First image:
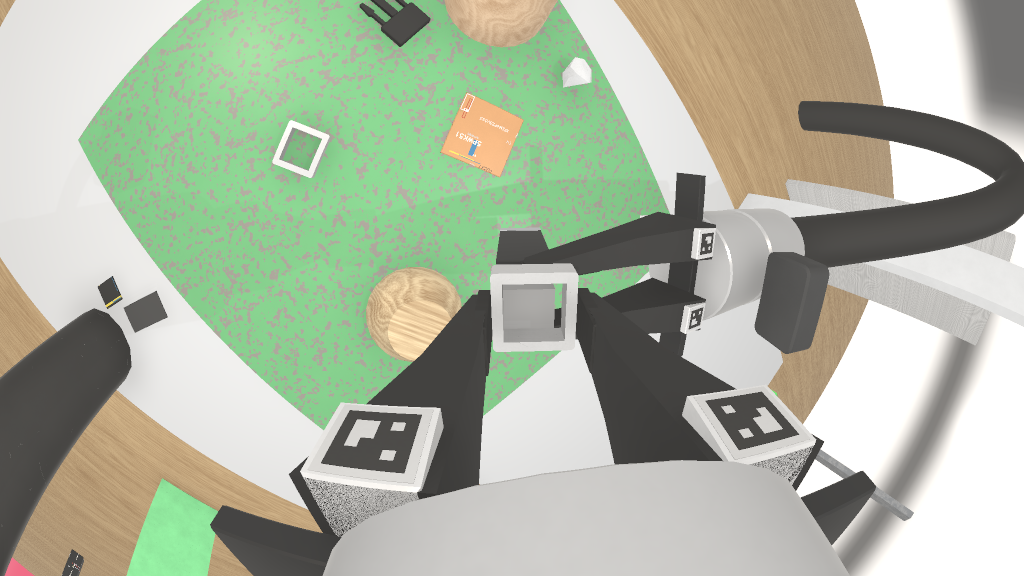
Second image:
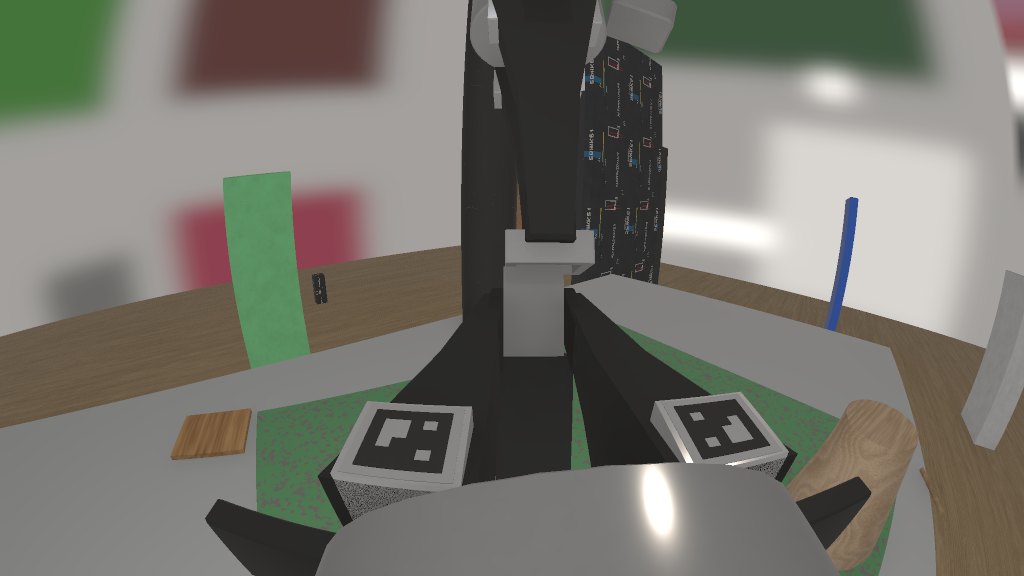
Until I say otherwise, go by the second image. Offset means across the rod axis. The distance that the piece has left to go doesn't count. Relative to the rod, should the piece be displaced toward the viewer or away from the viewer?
Away from the viewer
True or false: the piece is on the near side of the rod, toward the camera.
True
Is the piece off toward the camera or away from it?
toward
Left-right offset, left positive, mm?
-6.0 mm
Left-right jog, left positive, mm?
6.0 mm
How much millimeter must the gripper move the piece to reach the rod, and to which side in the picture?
6.0 mm to the left
